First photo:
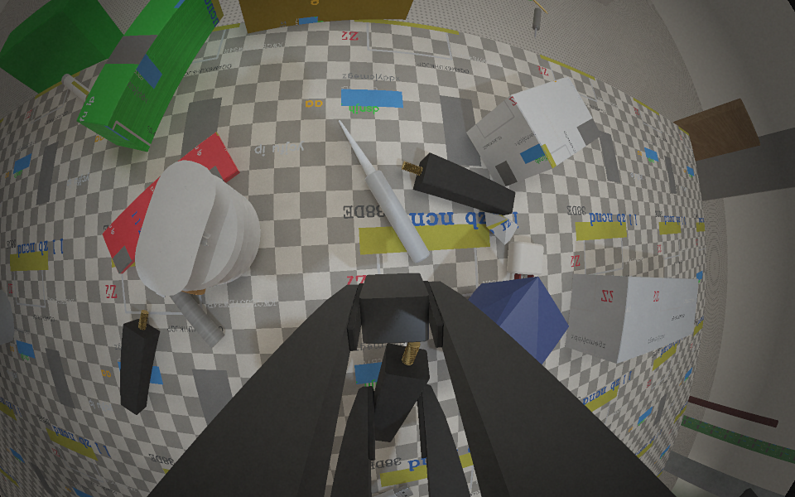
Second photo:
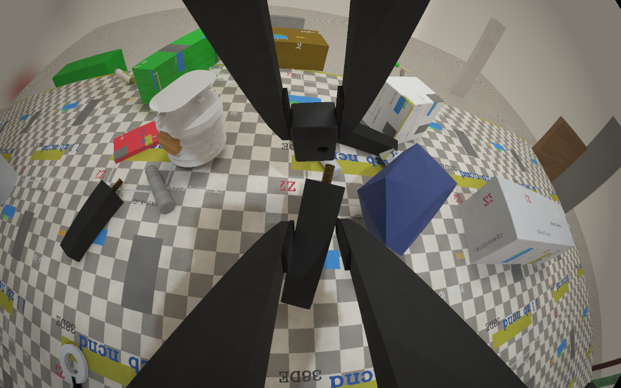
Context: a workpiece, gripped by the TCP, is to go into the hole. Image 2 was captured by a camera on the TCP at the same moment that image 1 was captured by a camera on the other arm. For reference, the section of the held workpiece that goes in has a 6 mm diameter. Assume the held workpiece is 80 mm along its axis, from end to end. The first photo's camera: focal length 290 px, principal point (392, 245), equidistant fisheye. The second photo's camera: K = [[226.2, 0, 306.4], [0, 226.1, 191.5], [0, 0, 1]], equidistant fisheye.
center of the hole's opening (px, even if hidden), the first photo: (405, 320)
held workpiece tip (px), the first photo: (414, 342)
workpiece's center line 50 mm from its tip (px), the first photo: (389, 404)
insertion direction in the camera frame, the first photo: [-0.04, -0.99, -0.15]
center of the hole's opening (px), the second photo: (322, 150)
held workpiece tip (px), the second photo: (330, 165)
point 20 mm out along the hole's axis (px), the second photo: (324, 180)
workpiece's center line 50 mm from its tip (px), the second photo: (309, 251)
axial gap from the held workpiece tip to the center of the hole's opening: 10.9 mm
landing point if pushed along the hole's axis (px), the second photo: (329, 149)
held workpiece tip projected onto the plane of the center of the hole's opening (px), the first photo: (414, 320)

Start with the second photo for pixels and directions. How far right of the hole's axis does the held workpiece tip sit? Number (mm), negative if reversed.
3.7

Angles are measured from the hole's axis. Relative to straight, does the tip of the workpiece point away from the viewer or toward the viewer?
toward

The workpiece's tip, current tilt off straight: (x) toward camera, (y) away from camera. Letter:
x

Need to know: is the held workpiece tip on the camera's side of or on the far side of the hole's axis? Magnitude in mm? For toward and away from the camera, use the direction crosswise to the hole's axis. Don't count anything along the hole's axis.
camera's side, 0.5 mm

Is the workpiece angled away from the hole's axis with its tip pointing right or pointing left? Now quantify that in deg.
right, 16°

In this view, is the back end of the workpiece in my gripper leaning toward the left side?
Yes
